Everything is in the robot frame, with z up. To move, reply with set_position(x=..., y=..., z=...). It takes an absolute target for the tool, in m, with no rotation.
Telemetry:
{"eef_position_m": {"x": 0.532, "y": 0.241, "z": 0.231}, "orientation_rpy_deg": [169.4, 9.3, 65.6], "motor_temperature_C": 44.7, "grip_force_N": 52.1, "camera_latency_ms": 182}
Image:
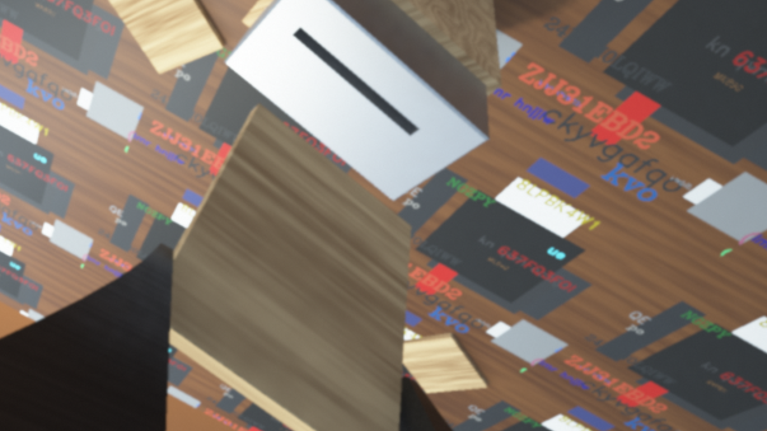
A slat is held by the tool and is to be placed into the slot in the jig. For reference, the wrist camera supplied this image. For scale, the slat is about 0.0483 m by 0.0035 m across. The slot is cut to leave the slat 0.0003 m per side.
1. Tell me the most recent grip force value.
52.1 N

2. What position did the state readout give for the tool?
{"x": 0.532, "y": 0.241, "z": 0.231}

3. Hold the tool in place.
set_position(x=0.532, y=0.241, z=0.231)

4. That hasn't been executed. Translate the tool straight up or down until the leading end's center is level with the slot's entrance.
set_position(x=0.532, y=0.241, z=0.189)
